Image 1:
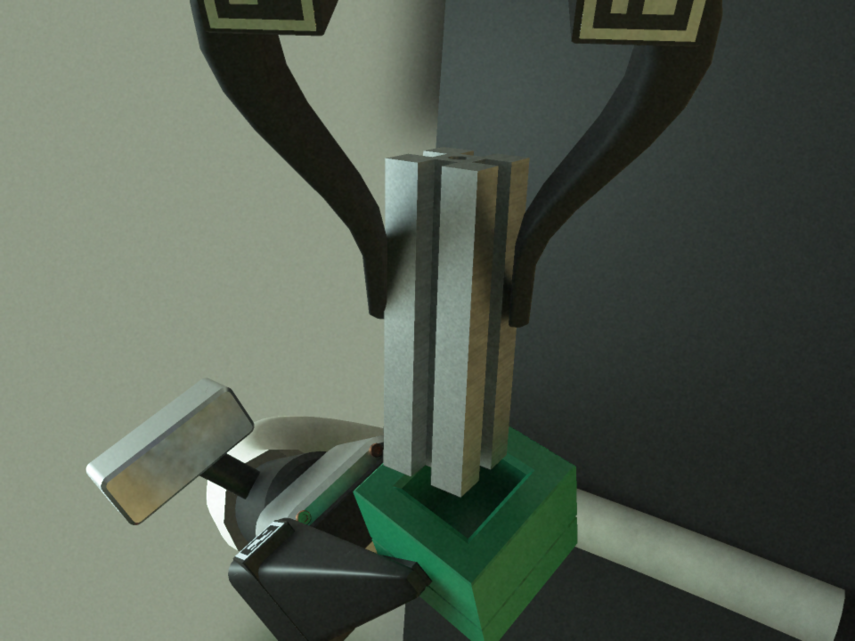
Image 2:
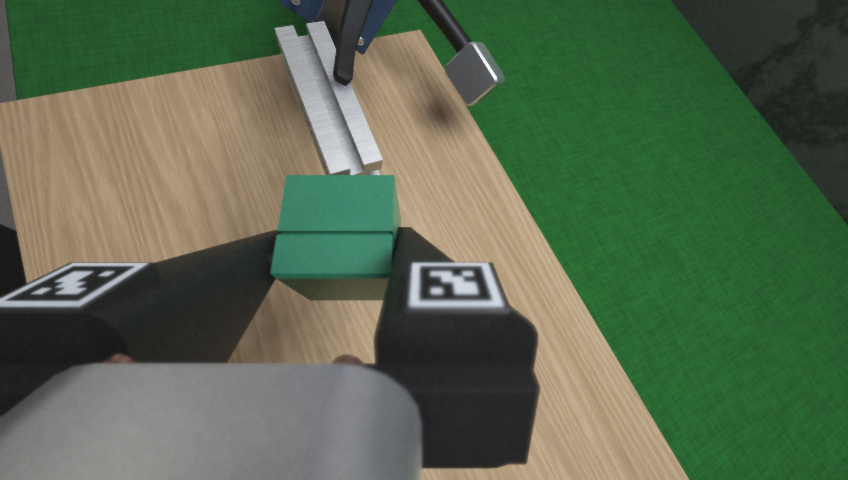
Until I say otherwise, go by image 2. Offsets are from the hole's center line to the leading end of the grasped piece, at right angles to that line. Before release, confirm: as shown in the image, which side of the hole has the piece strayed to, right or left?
Right

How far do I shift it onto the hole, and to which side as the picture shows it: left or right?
2 mm to the left

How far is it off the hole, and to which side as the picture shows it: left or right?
2 mm to the right

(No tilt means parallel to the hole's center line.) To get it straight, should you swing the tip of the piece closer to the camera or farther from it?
closer

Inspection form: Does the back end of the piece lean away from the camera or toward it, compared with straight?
The back end leans 3° toward the camera.

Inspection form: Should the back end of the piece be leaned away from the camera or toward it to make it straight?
The back end should be leaned 3° away from the camera.

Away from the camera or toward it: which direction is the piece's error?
Toward the camera.

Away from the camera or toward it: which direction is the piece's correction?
Away from the camera.

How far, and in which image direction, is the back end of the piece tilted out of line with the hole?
24° to the left

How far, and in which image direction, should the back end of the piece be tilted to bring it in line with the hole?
24° to the right

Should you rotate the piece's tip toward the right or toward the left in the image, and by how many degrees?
Toward the left, 24°
